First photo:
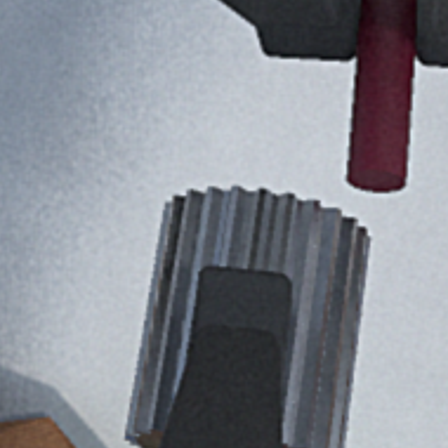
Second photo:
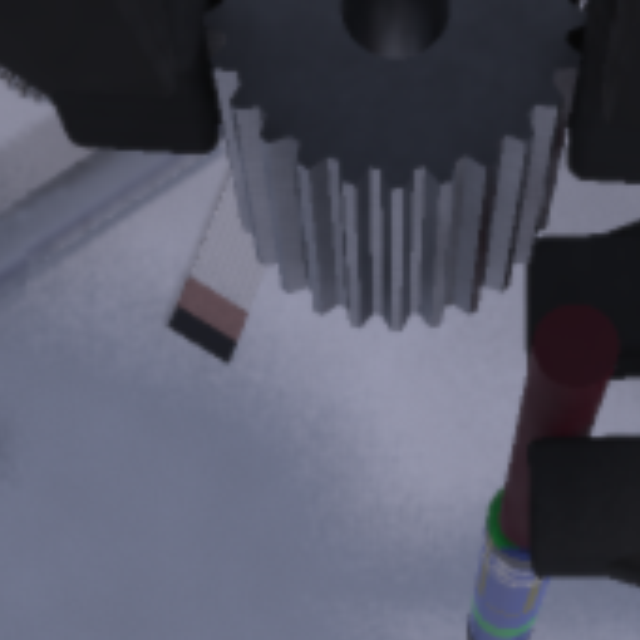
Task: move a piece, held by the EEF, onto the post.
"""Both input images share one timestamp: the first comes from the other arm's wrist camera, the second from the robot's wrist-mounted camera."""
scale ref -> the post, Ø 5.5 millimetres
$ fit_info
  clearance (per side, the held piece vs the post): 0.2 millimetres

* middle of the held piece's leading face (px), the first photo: (267, 226)
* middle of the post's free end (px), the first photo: (376, 181)
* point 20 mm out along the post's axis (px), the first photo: (359, 398)
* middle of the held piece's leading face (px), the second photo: (394, 179)
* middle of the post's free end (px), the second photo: (575, 345)
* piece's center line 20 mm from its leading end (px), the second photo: (395, 33)
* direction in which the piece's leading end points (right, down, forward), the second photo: [0.00, 0.19, 0.98]
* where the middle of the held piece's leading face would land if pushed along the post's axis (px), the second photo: (394, 184)
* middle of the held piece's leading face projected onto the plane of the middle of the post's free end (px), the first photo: (268, 218)
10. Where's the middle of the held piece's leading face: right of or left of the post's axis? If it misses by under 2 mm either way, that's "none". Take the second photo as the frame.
left
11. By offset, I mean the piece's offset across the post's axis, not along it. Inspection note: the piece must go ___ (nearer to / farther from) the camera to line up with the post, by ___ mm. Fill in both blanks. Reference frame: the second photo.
Nearer to, 10 mm
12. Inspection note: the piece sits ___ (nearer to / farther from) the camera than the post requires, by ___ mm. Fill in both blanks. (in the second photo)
Farther from, 10 mm
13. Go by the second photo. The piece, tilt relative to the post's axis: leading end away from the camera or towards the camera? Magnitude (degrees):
towards, 2.6 degrees
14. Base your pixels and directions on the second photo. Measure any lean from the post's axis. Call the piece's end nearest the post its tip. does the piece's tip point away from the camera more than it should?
no
